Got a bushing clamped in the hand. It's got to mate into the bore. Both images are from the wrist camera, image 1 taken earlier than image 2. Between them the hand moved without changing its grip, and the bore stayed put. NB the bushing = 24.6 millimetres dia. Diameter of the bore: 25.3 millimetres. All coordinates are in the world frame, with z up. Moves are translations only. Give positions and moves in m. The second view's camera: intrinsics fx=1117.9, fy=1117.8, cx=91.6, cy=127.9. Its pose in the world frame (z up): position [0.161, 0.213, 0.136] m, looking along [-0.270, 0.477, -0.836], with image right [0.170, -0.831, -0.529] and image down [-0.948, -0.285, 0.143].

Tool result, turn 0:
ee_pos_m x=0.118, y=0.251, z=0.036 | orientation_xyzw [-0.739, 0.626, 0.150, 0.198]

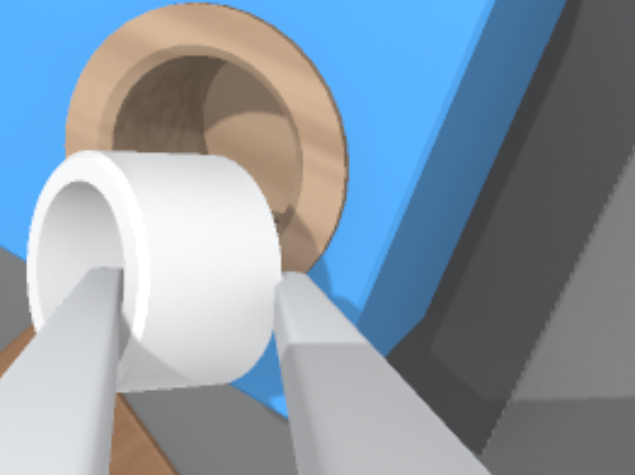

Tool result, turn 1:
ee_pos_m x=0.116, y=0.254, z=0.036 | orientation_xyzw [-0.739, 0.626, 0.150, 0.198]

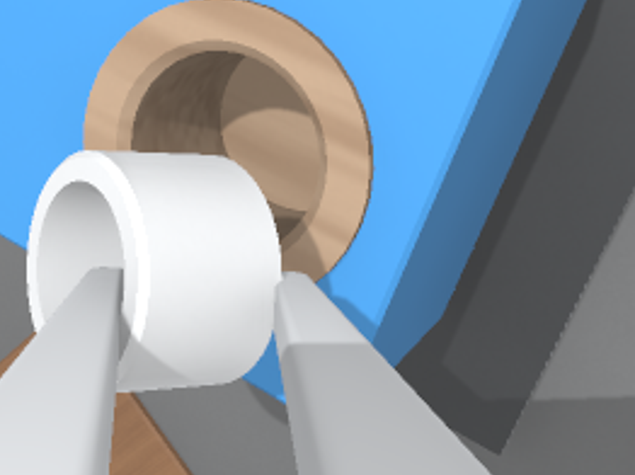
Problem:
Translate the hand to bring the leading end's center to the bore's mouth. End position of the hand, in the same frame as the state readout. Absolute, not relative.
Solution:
x=0.124, y=0.262, z=0.021

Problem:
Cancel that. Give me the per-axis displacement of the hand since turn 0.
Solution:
x=-0.002, y=0.003, z=0.000

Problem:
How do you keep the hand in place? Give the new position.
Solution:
x=0.116, y=0.254, z=0.036
